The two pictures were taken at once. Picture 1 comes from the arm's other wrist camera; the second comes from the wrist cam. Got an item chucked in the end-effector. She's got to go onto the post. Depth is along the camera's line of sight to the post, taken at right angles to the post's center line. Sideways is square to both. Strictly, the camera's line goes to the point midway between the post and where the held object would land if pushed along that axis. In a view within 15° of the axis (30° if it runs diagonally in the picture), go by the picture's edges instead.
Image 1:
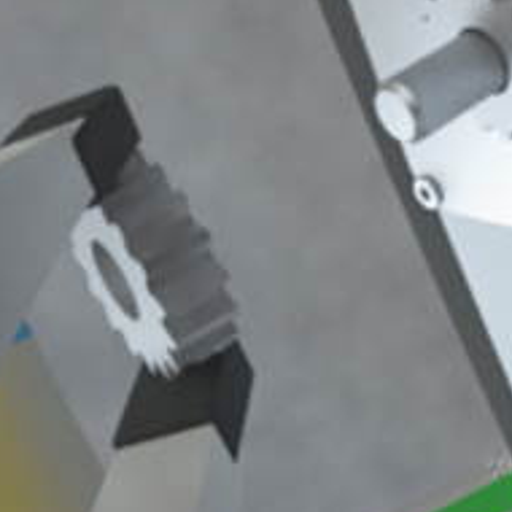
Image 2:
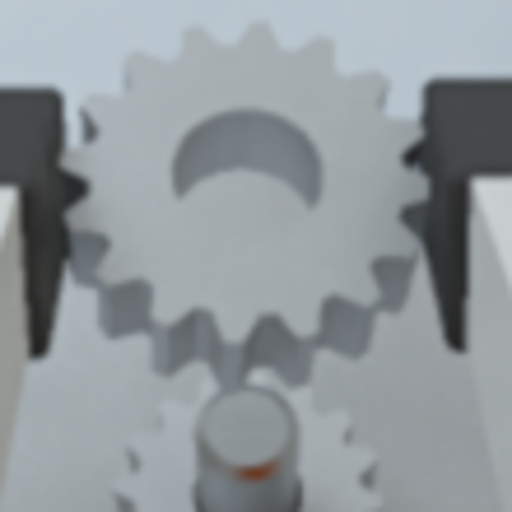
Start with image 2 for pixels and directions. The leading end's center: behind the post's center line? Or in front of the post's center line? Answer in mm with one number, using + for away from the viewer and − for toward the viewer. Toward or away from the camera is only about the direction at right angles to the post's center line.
+1.0
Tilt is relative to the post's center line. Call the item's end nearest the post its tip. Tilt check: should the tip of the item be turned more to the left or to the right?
right
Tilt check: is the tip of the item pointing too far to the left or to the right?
left
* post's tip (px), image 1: [394, 115]
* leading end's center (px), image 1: [175, 247]
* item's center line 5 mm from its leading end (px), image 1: [143, 265]
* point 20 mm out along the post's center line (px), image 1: [285, 183]
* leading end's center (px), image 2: [242, 233]
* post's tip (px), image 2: [246, 428]
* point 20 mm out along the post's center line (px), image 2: [245, 339]
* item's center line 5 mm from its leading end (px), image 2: [245, 201]
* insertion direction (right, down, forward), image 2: [0.05, 0.53, 0.85]
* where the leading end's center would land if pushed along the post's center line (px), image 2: [246, 418]
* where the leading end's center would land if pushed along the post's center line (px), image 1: [390, 115]
